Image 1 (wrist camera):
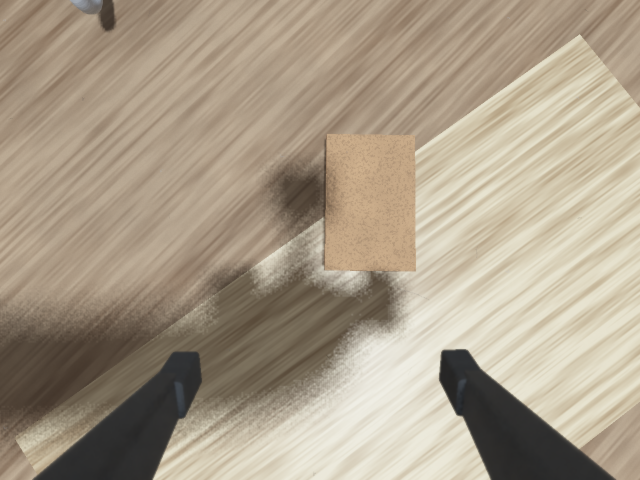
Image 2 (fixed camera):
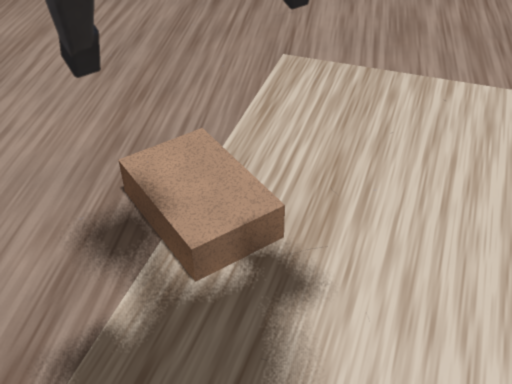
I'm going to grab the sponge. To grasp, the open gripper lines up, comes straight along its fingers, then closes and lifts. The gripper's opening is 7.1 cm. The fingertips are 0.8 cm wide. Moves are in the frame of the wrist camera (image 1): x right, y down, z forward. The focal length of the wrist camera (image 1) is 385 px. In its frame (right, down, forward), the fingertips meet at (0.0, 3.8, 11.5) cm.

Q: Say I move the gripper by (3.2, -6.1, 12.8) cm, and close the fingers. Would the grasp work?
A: No.
